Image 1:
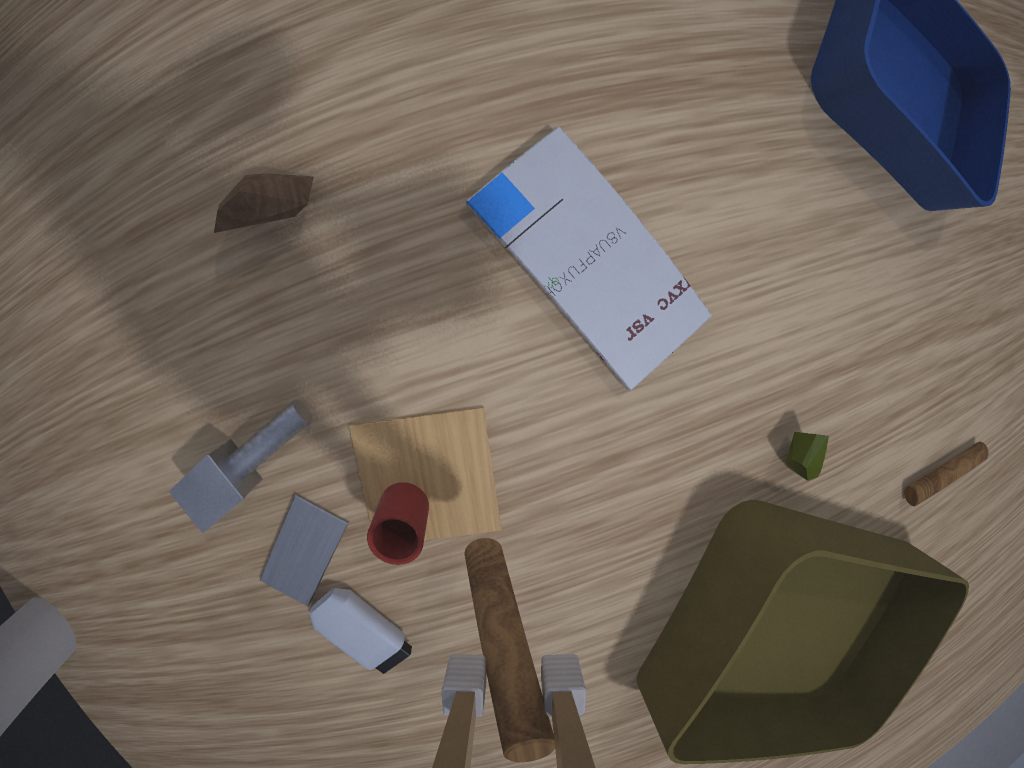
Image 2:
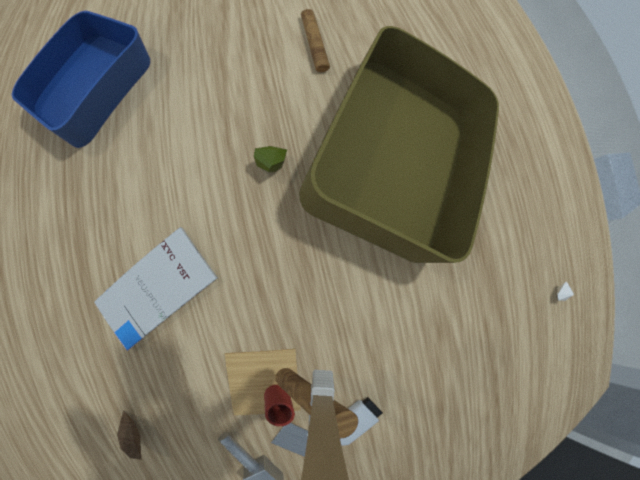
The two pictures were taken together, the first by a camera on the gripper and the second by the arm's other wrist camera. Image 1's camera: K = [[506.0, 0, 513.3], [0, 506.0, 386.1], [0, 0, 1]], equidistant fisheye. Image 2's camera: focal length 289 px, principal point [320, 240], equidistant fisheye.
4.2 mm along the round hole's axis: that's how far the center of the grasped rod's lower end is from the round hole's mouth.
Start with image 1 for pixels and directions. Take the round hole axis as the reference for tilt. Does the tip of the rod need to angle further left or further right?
Further right
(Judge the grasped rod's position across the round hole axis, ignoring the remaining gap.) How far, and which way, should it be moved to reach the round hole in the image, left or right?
31.4 mm left
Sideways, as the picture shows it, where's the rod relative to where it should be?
Too far right
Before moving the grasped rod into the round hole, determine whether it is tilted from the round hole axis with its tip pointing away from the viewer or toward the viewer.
toward
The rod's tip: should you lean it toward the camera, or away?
away
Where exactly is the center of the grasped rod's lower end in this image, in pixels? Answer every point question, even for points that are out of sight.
[483, 550]
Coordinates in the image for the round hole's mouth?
[394, 540]
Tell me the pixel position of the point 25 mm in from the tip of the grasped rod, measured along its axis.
[494, 603]
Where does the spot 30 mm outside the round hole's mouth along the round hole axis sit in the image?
[382, 586]
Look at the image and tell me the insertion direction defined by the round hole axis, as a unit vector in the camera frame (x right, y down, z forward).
[-0.09, -0.19, 0.98]
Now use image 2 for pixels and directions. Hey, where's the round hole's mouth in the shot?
[279, 414]
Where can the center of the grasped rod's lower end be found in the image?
[284, 377]
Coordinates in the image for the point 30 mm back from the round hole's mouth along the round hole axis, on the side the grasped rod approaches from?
[283, 438]
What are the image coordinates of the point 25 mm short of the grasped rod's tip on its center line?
[298, 389]
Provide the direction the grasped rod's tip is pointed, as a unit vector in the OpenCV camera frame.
[-0.42, 0.16, 0.89]
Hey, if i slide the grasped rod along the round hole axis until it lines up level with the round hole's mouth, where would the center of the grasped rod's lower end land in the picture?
[284, 374]
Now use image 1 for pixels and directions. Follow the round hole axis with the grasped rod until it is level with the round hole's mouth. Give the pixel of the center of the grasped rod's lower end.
[482, 545]
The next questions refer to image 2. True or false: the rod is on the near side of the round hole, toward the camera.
True
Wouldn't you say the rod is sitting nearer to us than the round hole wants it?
Yes
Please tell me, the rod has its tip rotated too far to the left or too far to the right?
Too far to the left.
